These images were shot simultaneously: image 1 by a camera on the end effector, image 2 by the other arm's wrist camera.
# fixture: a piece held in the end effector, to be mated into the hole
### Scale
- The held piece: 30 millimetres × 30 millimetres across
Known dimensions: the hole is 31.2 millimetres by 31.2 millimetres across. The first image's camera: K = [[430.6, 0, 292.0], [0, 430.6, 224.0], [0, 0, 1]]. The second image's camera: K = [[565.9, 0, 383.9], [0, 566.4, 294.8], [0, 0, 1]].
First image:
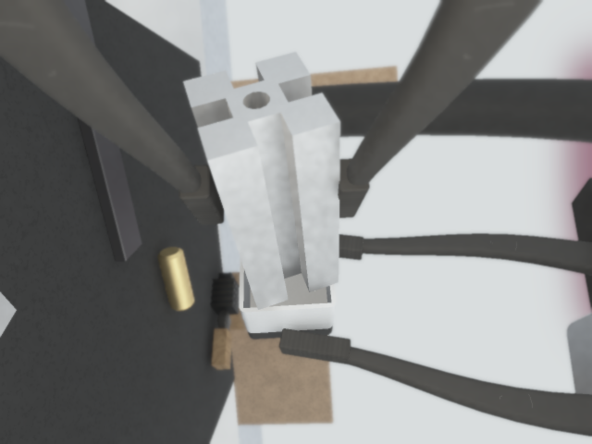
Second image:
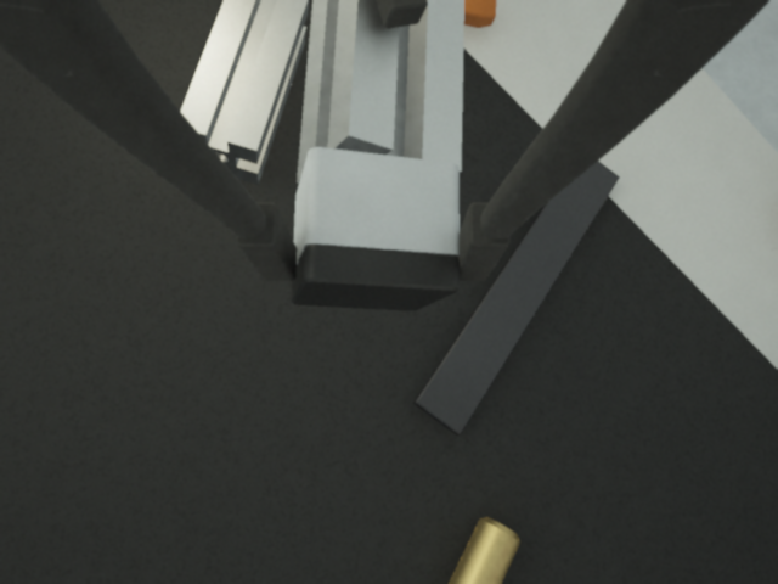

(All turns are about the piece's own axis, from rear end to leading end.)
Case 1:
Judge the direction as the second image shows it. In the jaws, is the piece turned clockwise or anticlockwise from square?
Clockwise

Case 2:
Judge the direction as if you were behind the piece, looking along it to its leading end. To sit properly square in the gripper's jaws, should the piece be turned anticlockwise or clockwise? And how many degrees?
Clockwise, 16 degrees

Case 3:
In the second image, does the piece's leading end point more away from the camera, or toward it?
Toward

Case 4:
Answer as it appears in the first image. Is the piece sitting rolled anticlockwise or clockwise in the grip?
Anticlockwise
